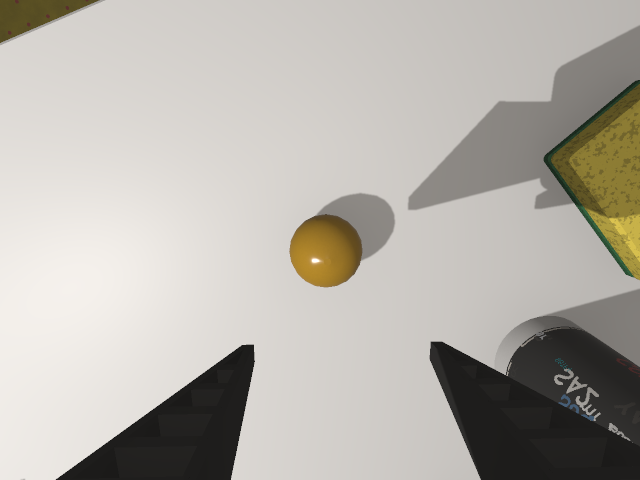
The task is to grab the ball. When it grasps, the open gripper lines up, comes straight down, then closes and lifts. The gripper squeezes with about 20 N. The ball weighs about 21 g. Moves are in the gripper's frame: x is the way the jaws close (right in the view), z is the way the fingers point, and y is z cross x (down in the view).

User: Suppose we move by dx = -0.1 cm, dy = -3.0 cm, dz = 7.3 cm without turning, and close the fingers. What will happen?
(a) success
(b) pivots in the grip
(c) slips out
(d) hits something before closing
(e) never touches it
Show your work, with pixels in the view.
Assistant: Open fingertips: (271, 226) and (389, 225)
Their height above the table: 2.7 cm
Way in: clear.
The fingers overlap it by 1.0 cm from their tips.
They meet a corner or a slope.
That's too steep for friction to hold.
Answer: c

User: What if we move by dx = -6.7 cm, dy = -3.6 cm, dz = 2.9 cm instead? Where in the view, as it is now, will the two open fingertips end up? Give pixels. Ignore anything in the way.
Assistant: (93, 237) and (249, 236)

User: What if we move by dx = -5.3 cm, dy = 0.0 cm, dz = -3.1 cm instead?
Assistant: (41, 419) and (274, 415)

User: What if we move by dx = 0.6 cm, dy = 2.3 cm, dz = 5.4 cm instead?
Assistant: (284, 335) and (406, 333)

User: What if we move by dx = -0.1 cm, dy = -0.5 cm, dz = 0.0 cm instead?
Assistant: (249, 340) and (427, 338)

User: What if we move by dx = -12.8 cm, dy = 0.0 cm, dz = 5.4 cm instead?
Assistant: (10, 297) and (139, 295)

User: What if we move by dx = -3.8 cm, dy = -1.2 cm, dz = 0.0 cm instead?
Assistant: (143, 323) and (325, 320)

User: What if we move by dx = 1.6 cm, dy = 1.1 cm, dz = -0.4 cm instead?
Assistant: (298, 385) and (476, 382)
